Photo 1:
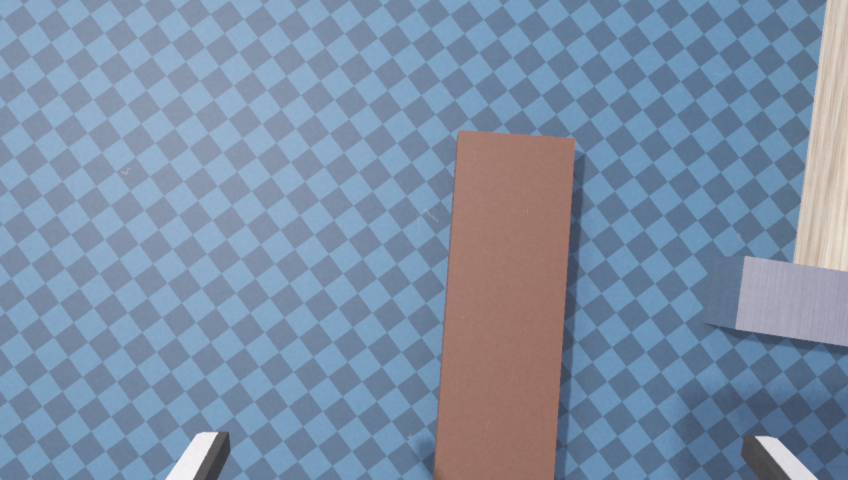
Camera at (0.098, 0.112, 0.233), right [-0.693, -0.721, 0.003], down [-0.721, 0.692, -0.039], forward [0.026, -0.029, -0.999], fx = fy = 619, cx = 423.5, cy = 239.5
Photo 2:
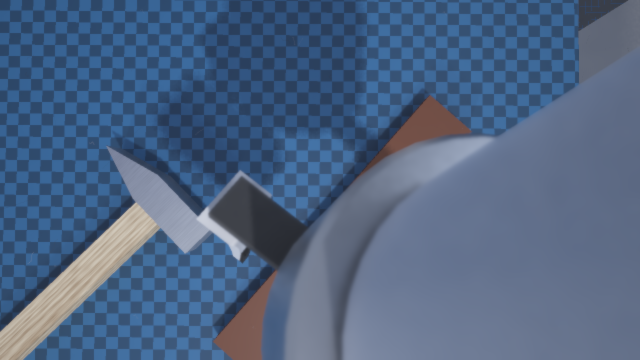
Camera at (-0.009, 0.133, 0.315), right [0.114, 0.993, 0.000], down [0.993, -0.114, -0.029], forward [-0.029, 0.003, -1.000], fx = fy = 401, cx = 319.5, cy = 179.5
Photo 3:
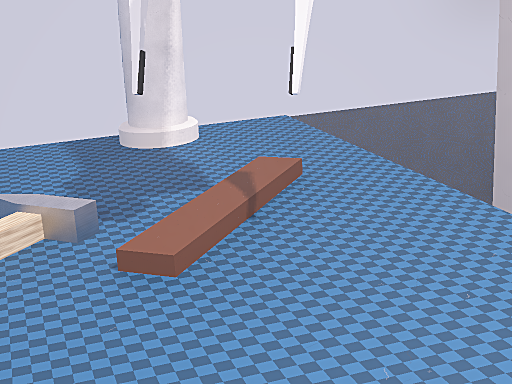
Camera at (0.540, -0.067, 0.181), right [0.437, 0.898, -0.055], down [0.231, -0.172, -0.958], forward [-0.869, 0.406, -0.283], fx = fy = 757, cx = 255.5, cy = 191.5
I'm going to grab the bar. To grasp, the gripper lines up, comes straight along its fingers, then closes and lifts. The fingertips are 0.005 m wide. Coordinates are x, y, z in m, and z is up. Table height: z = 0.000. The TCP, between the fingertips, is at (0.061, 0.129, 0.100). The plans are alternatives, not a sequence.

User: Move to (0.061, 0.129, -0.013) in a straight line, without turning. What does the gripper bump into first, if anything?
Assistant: The table

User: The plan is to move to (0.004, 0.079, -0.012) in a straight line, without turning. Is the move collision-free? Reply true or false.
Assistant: false

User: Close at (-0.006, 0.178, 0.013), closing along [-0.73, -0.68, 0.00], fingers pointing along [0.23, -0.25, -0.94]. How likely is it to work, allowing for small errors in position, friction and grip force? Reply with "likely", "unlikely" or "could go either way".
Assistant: likely

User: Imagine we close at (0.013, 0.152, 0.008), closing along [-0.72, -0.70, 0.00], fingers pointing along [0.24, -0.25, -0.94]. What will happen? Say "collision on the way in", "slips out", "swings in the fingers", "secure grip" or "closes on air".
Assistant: secure grip

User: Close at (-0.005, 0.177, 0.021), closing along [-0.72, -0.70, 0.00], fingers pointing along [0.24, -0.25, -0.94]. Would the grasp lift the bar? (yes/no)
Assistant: no

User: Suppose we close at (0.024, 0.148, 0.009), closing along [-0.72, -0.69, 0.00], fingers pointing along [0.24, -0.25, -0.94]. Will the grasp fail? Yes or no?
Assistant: No
